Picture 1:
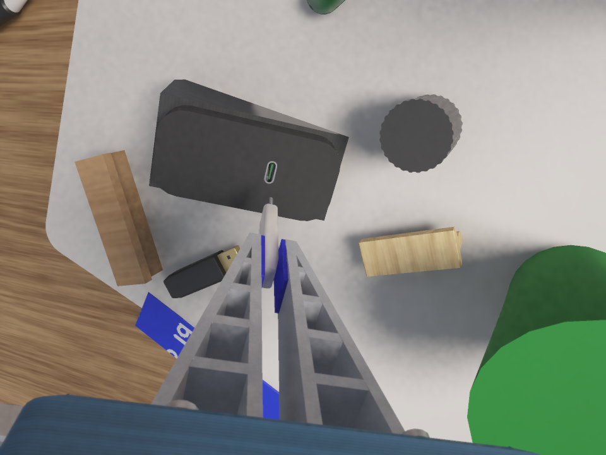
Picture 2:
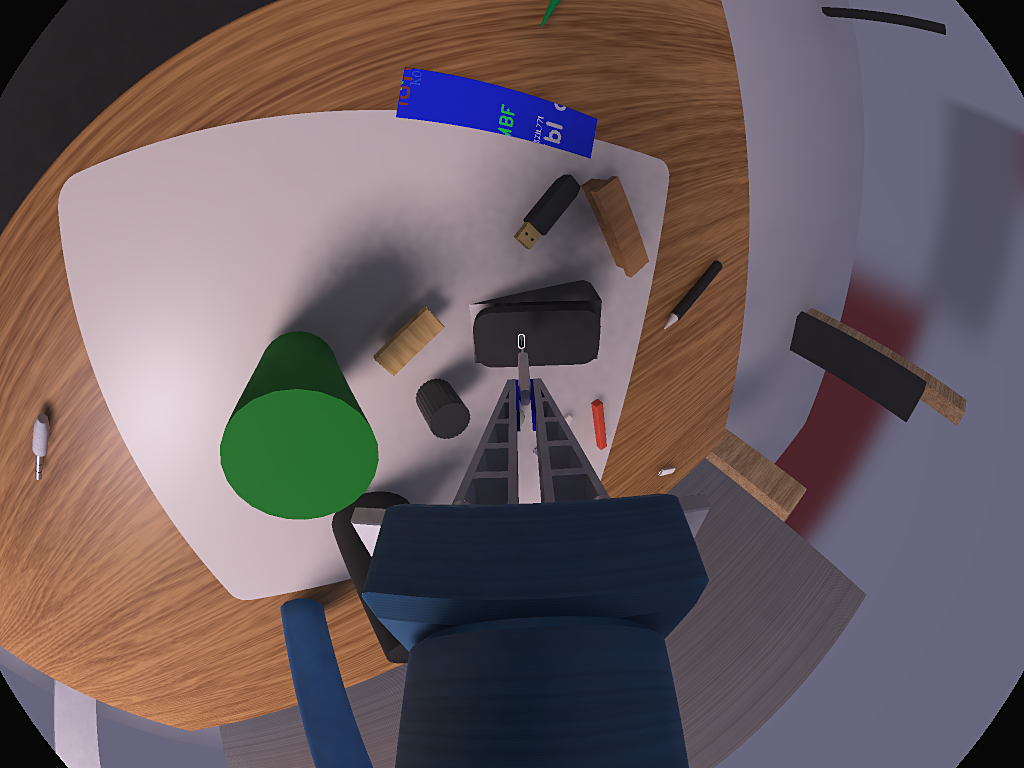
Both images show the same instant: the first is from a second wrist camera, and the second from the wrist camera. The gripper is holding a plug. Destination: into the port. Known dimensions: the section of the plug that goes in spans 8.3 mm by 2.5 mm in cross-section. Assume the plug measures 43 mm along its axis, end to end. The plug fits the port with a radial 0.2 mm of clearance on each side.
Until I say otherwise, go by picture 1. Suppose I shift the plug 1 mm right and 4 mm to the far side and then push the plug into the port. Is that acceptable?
No. That move goes the wrong way. Tilt the plug's rear end 5° to the near side, pivoting on its leading end. Shift the plug 1 mm right and 4 mm to the near side. Then guide it straight in.
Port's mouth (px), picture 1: (270, 172)
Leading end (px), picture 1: (268, 206)
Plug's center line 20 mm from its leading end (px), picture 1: (268, 235)
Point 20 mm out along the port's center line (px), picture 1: (271, 190)
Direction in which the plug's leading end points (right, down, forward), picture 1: [-0.06, -0.52, 0.85]
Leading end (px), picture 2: (522, 355)
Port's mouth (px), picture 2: (521, 341)
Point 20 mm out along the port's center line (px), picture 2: (522, 358)
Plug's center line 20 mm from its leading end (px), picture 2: (523, 372)
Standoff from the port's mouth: 25 mm
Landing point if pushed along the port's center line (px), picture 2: (521, 334)
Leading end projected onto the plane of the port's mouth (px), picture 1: (267, 182)
